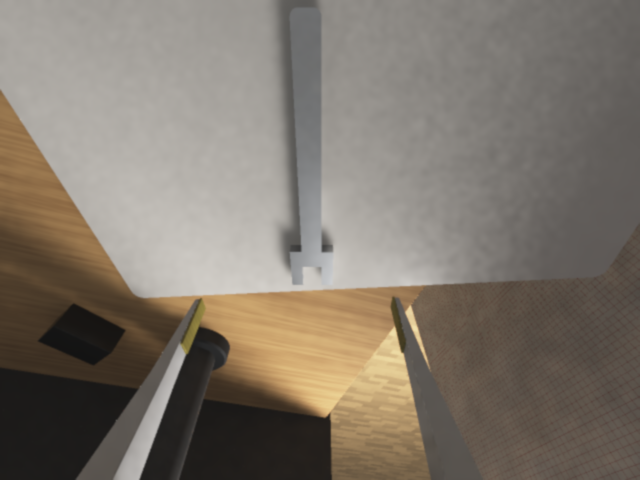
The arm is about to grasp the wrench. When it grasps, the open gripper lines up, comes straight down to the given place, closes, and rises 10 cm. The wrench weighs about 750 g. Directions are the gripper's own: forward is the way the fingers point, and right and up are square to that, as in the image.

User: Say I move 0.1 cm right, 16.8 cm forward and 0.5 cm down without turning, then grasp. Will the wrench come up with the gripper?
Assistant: Yes.

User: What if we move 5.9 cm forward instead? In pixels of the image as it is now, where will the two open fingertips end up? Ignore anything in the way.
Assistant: (231, 237) and (375, 236)

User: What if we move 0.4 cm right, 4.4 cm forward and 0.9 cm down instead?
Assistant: (235, 261) and (384, 259)

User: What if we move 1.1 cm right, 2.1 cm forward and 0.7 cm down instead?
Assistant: (235, 283) and (401, 282)

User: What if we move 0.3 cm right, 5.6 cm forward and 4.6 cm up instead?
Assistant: (219, 178) and (388, 175)

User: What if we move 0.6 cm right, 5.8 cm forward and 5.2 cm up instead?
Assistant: (224, 166) and (394, 164)

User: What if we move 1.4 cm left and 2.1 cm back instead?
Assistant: (160, 336) and (368, 335)

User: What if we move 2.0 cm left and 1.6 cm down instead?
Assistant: (176, 322) and (351, 321)

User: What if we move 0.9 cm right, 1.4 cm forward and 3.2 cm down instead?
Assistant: (238, 320) and (395, 319)
